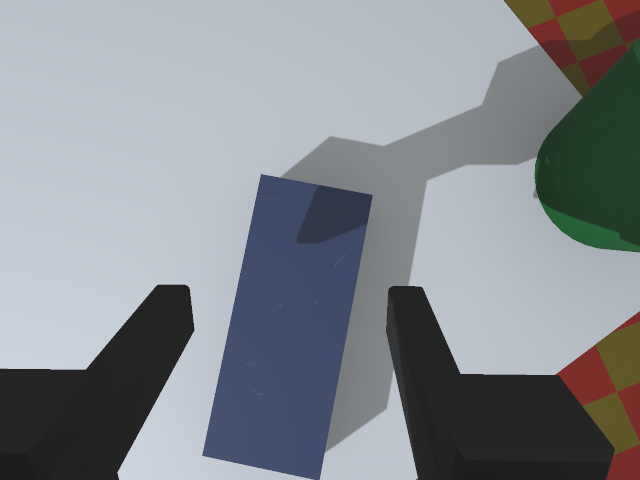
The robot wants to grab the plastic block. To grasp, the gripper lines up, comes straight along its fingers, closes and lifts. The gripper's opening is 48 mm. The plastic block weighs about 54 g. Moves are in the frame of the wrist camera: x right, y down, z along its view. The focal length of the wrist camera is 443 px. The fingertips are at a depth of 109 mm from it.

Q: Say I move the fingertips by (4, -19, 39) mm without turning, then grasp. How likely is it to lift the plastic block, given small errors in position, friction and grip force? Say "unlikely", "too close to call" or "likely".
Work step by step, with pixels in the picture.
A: Open fingertips: (236, 235) and (379, 235)
Their height above the table: 10 mm
Way in: clear.
The fingers overlap it by 12 mm from their tips.
Width at the pads: 39 mm
Once gripped, the pads press on it about 10° from head-on.
Weight: about 54 g
Center of mass: (291, 319)
The pads can hold that.
Answer: likely

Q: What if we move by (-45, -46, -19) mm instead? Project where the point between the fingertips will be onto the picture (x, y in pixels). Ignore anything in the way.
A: (61, 100)

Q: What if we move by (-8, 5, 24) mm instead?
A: (266, 313)
